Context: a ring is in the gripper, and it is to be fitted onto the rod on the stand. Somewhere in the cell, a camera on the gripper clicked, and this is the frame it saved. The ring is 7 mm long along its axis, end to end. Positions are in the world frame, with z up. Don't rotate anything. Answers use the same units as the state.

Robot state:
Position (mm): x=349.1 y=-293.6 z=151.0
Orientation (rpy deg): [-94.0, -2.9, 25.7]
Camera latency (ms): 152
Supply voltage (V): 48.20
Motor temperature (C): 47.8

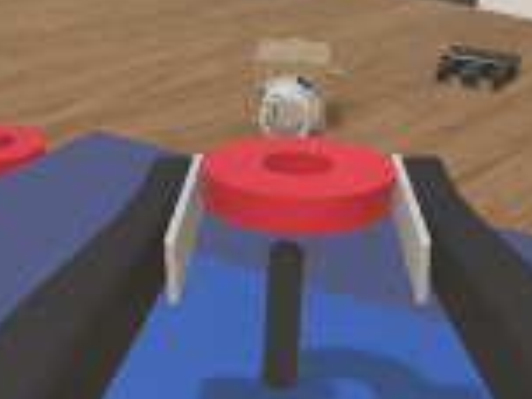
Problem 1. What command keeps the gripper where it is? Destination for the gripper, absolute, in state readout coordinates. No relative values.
x=349.1 y=-293.6 z=151.0

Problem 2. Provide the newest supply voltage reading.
48.20 V
